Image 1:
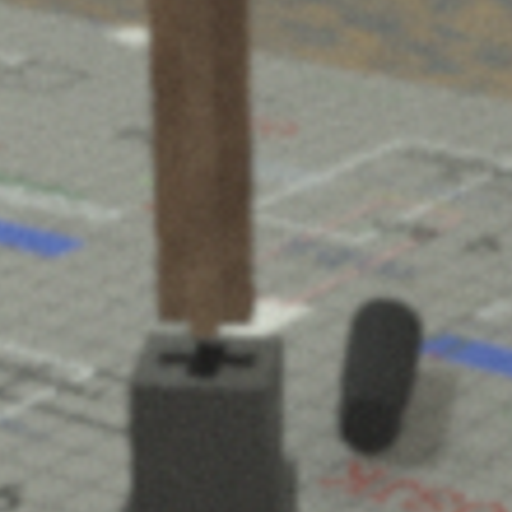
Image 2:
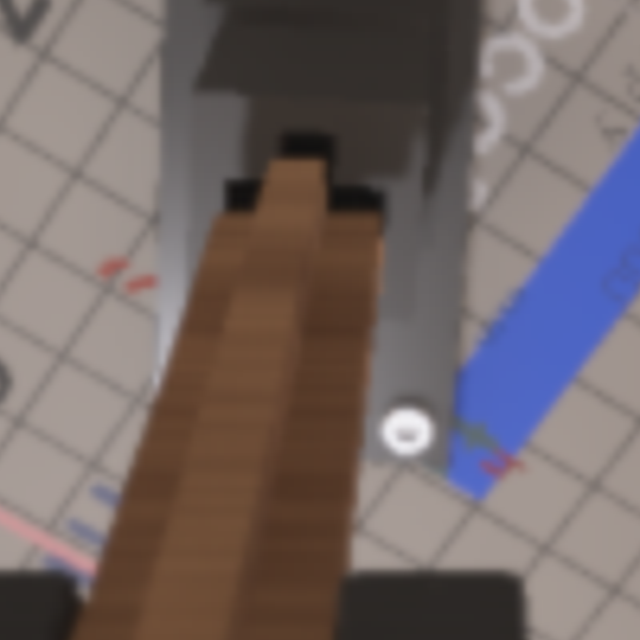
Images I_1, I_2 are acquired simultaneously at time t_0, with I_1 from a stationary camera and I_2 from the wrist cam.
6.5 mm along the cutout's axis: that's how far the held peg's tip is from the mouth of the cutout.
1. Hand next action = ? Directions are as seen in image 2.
Roll the held peg 4° clockwise, as seen from its tail end. Then guide it straight in.
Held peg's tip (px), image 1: (206, 320)
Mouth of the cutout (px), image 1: (206, 359)
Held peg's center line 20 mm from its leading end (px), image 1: (203, 197)
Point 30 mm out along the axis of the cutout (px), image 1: (202, 175)
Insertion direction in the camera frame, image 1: [0.01, 0.92, 0.40]
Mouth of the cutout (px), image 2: (304, 209)
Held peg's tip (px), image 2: (300, 235)
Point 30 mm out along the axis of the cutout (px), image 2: (275, 355)
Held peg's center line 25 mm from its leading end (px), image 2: (272, 363)
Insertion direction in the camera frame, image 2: [0.00, -0.27, 0.96]
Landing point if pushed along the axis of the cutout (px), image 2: (305, 207)
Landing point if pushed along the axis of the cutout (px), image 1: (207, 359)
